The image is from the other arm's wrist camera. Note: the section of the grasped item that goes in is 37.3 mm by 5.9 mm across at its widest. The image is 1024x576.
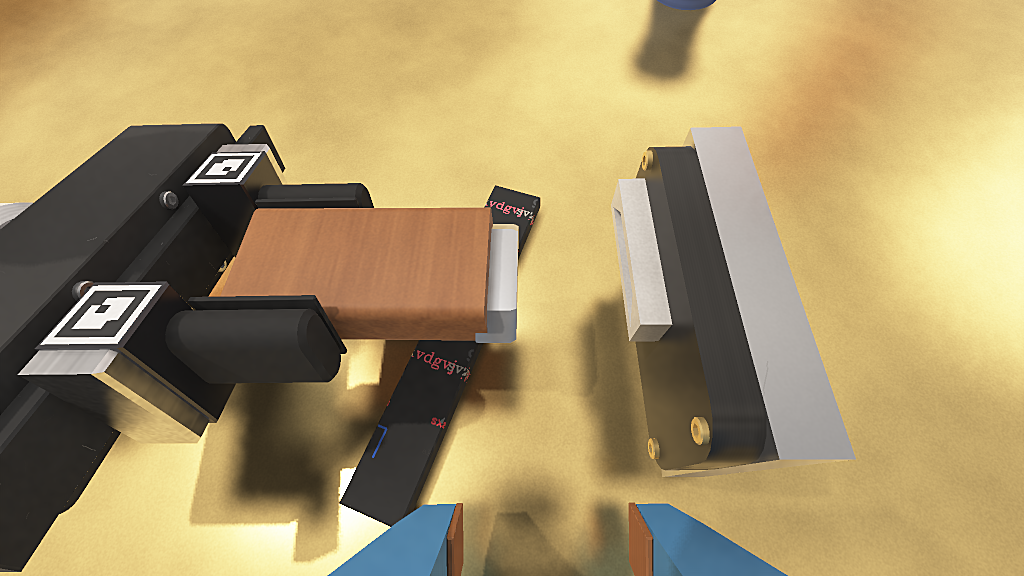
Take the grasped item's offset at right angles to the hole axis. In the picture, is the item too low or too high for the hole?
It's too low in the picture.
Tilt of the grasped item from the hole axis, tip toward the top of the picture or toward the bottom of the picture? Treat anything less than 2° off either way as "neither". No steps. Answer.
neither
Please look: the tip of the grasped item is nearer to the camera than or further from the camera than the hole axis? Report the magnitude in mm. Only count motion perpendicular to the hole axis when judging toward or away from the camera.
2 mm nearer
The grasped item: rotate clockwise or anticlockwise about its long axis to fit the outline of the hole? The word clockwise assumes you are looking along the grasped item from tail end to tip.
Clockwise
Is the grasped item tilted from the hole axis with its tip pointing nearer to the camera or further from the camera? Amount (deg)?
1° nearer
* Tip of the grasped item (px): [517, 273]
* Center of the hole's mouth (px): [623, 257]
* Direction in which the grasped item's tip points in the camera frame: [1.00, 0.00, -0.04]
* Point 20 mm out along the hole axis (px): [549, 258]
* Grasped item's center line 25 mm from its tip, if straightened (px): [424, 274]
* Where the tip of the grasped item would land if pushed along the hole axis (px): [625, 271]
